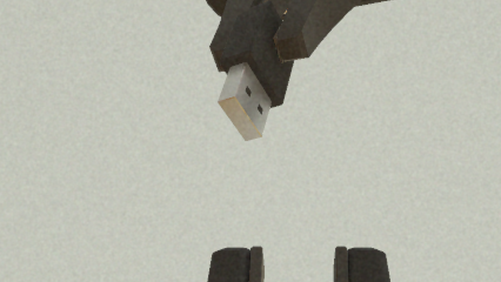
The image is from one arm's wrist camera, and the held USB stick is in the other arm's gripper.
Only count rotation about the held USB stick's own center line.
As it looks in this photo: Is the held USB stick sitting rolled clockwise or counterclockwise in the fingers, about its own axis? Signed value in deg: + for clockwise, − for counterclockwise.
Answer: -9
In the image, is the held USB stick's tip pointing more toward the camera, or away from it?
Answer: Toward
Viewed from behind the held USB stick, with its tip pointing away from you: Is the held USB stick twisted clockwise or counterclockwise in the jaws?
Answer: Clockwise
